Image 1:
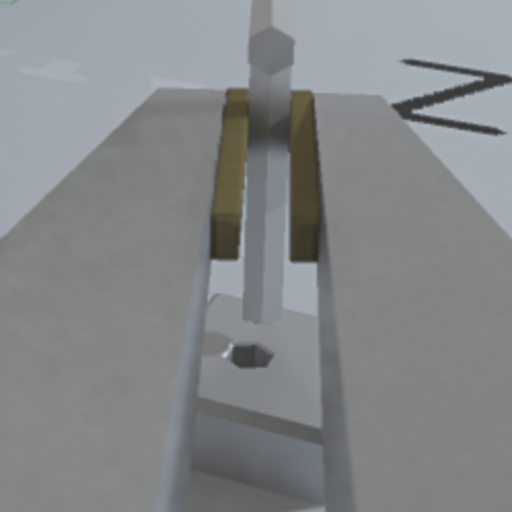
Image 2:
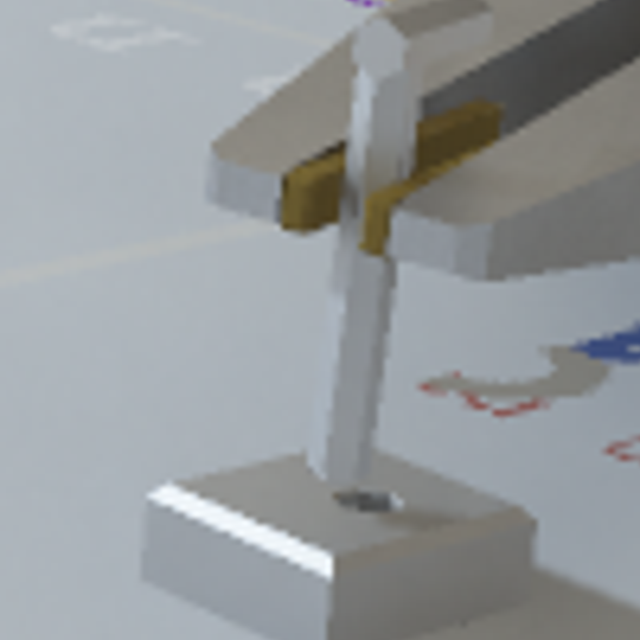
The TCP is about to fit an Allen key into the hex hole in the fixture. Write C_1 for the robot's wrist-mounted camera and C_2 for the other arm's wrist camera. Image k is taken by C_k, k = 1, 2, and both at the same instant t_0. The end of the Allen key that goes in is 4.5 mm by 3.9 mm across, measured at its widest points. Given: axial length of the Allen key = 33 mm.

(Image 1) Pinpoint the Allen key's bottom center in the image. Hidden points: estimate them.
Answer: x=262, y=316
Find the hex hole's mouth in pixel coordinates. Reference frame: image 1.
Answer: x=249, y=354
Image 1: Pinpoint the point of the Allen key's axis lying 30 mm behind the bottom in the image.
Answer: x=272, y=24
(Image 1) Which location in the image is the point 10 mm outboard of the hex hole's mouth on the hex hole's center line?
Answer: x=258, y=262
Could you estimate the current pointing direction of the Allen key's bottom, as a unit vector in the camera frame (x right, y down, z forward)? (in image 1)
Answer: [-0.04, 0.96, 0.29]
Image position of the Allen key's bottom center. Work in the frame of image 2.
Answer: x=337, y=473
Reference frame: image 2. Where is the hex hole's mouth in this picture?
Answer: x=367, y=500
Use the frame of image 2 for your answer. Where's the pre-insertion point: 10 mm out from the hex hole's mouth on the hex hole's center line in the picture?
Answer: x=379, y=362
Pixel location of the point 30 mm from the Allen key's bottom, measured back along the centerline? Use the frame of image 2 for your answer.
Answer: x=392, y=56
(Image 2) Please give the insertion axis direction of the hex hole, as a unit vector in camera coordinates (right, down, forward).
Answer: [-0.08, 0.98, 0.17]
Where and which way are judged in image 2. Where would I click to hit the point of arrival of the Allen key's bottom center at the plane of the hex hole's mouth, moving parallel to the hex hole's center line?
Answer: x=334, y=508
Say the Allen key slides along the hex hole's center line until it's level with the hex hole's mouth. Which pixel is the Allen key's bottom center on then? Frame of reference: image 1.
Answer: x=259, y=338
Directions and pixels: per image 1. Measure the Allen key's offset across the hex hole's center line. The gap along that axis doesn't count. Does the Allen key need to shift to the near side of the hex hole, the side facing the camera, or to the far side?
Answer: near
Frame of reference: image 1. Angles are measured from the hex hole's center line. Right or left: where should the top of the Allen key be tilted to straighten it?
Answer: right
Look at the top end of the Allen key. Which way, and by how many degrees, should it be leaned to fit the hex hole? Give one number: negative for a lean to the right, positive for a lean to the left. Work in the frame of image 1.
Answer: -3°
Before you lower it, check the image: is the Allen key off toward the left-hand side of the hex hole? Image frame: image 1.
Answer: No
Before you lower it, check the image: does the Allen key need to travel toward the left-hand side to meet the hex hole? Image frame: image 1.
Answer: Yes
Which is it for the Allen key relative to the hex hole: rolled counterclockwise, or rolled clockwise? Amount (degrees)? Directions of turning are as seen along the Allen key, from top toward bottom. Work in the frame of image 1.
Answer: Counterclockwise, 17°
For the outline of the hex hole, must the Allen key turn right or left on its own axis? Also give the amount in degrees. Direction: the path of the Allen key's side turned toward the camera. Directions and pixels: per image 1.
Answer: Left, 17°
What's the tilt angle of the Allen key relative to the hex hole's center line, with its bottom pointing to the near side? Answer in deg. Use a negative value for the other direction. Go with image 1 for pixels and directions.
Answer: +1
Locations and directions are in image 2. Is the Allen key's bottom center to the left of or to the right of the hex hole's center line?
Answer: Left
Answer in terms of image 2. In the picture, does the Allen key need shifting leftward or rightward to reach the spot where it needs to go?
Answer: It needs shifting rightward.
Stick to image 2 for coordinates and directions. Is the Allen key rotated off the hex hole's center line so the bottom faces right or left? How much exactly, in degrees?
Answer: Left, 3°
